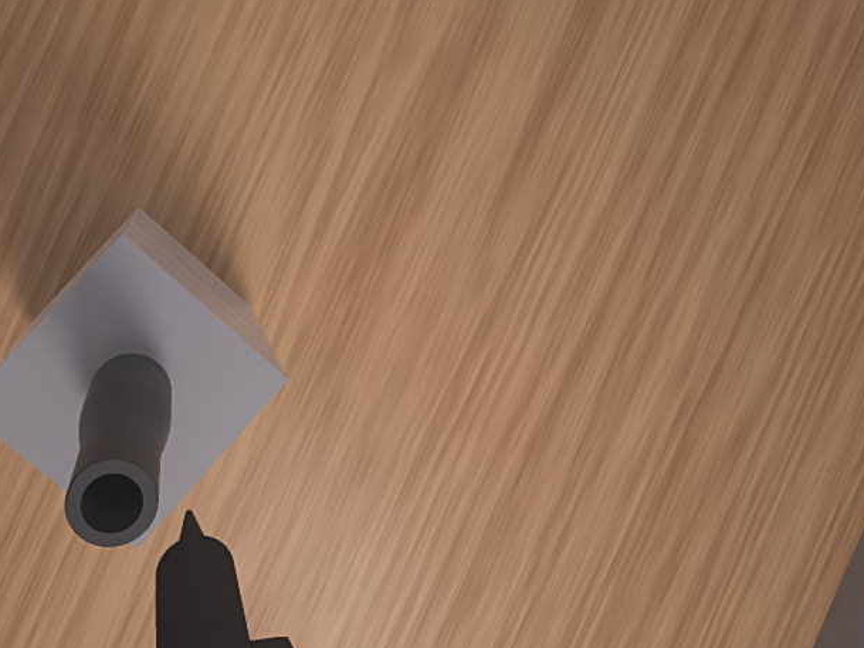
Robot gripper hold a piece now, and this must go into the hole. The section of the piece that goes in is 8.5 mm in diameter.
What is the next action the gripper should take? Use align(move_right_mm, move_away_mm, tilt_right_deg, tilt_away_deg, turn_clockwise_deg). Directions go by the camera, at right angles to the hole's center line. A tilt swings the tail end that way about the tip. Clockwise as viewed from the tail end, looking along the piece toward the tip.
align(-16.7, 1.4, -2, 0, 0)
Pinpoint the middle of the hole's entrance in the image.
(112, 503)
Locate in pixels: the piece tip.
(188, 513)
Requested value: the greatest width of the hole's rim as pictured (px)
64 px
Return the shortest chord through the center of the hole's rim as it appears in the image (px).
59 px
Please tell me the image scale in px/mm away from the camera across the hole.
4.4
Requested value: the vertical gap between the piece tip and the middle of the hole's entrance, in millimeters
6.2 mm
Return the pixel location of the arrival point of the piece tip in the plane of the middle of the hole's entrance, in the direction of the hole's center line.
(188, 496)
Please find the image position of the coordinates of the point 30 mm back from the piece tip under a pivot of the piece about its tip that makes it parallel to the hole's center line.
(194, 627)
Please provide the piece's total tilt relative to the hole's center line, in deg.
2 degrees
